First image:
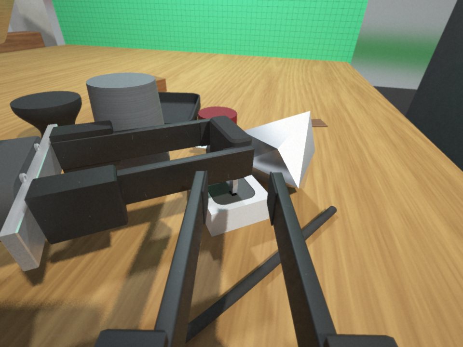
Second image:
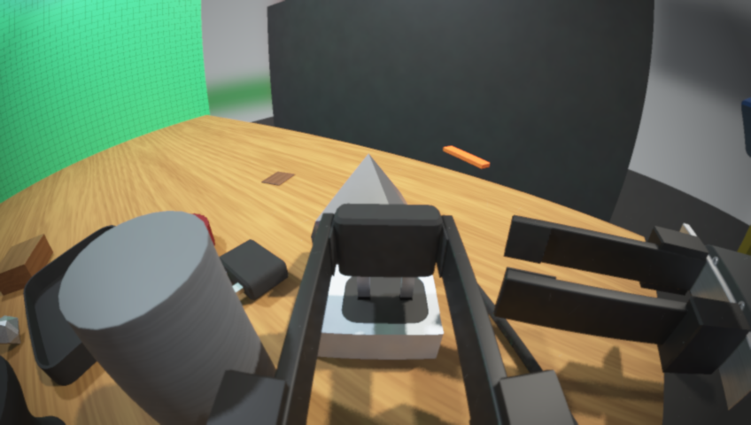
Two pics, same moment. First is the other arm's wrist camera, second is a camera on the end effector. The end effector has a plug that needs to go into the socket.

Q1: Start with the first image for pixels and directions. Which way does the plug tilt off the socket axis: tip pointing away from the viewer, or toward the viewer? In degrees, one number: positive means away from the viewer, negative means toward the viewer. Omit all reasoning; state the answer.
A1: 0
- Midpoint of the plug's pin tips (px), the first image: [227, 183]
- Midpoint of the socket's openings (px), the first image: [227, 185]
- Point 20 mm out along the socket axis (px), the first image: [228, 164]
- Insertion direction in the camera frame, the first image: [-0.03, 0.83, 0.55]
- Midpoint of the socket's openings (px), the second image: [385, 297]
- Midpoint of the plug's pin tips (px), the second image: [385, 294]
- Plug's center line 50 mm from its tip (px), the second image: [388, 212]
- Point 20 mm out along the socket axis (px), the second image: [386, 269]
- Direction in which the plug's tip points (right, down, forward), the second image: [-0.01, 0.86, 0.51]
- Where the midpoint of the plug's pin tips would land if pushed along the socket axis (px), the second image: [385, 297]
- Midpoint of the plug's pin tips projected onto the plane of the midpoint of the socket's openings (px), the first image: [227, 185]
